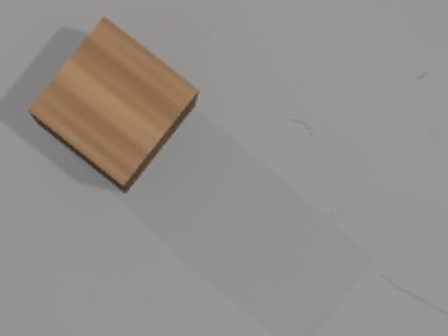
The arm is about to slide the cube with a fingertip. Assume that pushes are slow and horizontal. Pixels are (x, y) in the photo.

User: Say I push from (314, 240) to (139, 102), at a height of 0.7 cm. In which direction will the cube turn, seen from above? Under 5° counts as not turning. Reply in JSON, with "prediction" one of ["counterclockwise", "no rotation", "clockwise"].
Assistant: {"prediction": "counterclockwise"}
